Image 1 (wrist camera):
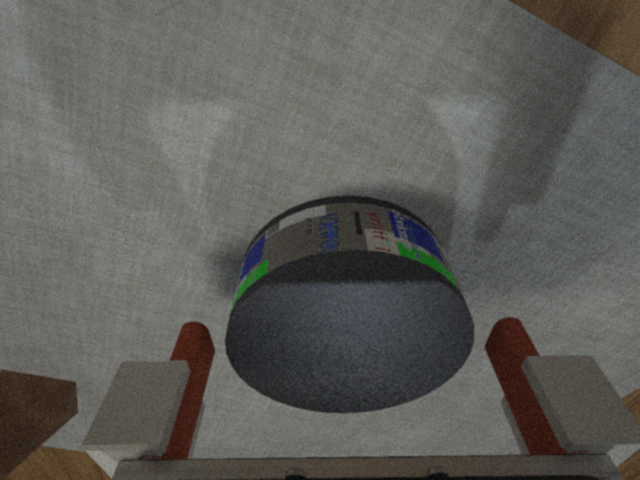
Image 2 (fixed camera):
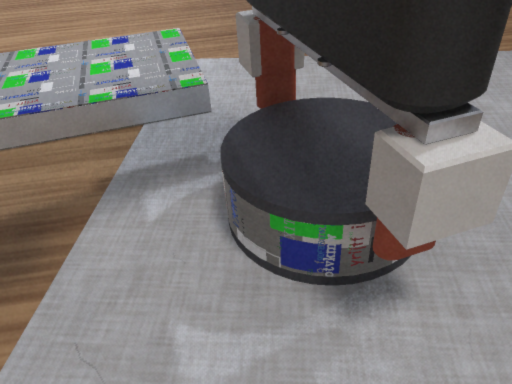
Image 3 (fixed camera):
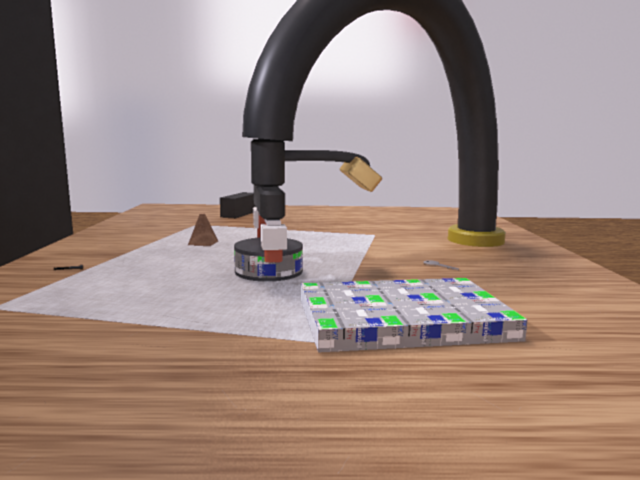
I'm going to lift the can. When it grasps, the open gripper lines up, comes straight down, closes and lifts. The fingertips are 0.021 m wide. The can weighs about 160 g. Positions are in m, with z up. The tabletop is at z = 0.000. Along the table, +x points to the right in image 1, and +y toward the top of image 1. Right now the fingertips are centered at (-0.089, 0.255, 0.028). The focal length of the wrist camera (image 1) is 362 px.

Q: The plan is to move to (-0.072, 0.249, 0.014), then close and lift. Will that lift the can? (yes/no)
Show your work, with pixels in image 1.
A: Open fingertips: (263, 320) and (512, 316)
Their height above the table: 0.014 m
Way in: a finger hits the can at (230, 353).
Answer: no

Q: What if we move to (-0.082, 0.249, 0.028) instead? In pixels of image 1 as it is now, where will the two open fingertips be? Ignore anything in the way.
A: (234, 348) and (502, 345)
